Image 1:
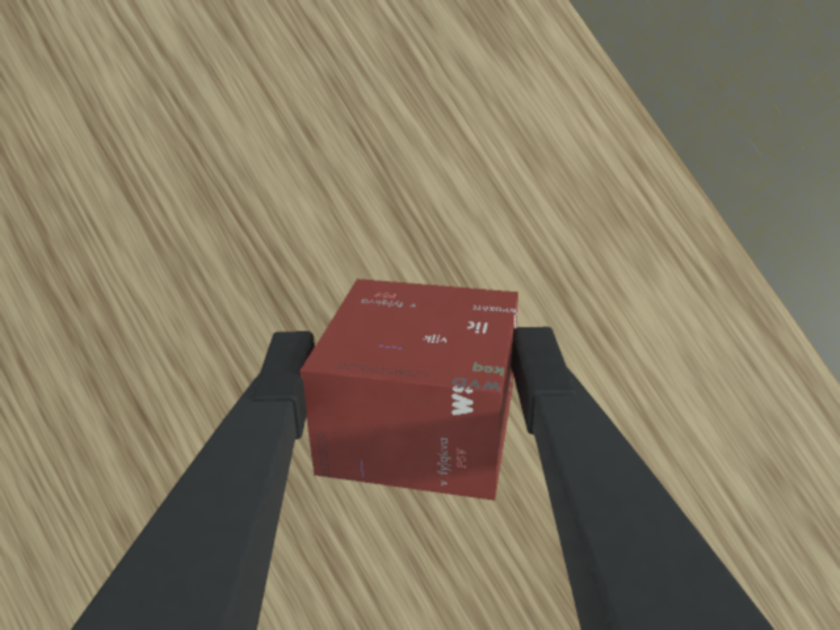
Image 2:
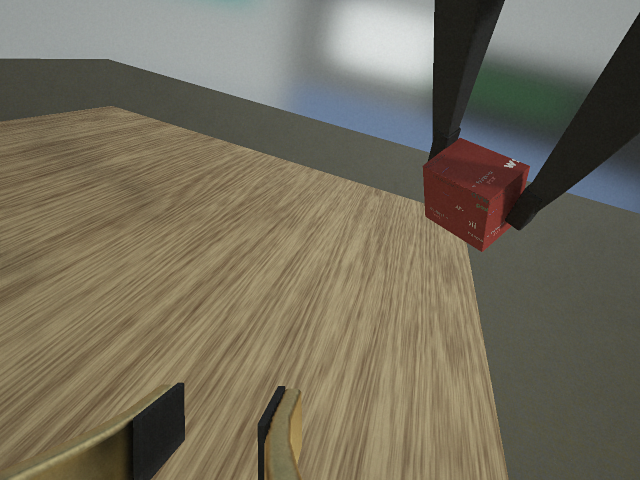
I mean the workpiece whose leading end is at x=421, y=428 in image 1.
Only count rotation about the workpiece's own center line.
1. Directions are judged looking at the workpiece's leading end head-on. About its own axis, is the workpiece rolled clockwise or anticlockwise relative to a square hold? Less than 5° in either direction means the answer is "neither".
Anticlockwise

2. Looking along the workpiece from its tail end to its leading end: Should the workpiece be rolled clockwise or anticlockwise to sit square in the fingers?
Anticlockwise

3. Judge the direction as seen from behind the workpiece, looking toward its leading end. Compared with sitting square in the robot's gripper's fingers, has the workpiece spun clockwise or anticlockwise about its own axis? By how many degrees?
Clockwise, 12.9°
